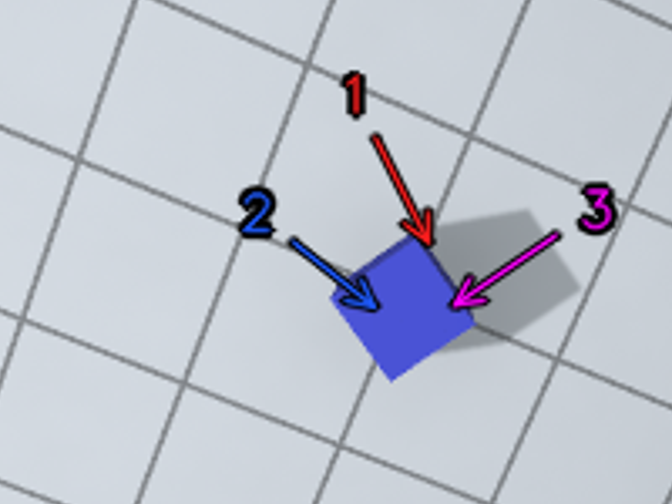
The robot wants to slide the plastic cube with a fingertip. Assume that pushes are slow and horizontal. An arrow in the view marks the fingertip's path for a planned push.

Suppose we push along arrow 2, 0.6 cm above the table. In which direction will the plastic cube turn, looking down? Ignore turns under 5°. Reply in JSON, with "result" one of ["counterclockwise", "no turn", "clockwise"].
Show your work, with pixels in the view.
The push goes from [293, 242] to [373, 306].
In the view, it goes mostly right.
The center of mass is at [403, 303]. Projected to the push's height, it's at [404, 298].
The push's line passes below the center of mass.
Pushing right, below the center of mass, turns it counterclockwise.
Answer: {"result": "counterclockwise"}
